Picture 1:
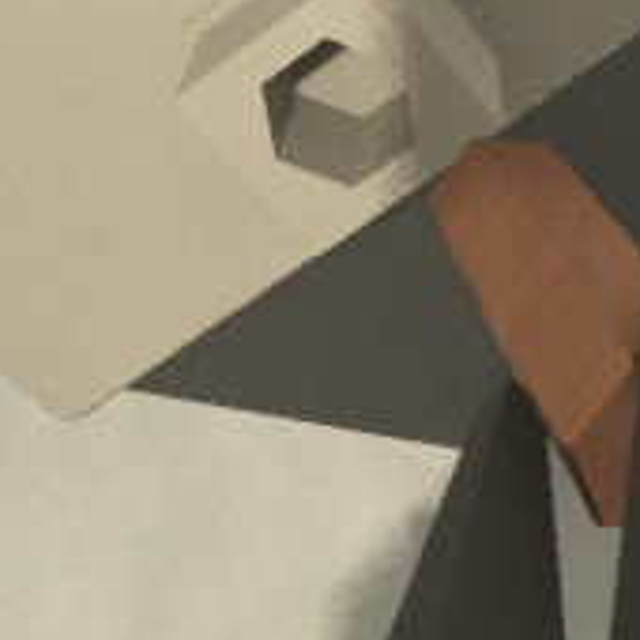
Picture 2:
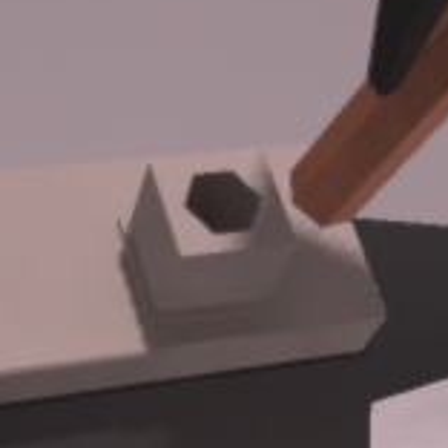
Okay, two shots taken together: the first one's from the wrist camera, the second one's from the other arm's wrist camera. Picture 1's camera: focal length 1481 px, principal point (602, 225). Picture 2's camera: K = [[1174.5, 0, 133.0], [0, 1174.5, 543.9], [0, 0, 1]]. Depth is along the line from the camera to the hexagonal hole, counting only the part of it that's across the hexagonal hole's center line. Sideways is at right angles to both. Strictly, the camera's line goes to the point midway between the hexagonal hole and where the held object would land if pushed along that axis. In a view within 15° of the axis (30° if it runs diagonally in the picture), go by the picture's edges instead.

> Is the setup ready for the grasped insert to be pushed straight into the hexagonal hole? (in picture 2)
Not yet. Tilt the grasped insert's rear end 11 degrees left and 7 degrees to the near side, pivoting on its tip. Turn it 14 degrees clockwise, as seen from its rear end. Move the grasped insert 17.8 mm left and 2.4 mm to the far side. Then guide it straight in.
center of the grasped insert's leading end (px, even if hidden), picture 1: (499, 201)
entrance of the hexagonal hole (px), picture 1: (339, 114)
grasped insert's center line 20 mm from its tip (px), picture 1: (547, 271)
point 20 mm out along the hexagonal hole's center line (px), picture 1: (326, 190)
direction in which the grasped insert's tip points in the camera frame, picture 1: [-0.28, -0.34, 0.90]
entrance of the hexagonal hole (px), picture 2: (223, 202)
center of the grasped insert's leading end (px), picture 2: (318, 198)
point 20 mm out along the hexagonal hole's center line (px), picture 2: (250, 140)
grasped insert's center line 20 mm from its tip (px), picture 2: (375, 134)
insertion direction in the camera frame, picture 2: [-0.20, 0.37, 0.91]
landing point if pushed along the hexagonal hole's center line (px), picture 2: (292, 246)
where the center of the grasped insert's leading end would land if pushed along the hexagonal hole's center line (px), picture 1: (496, 139)
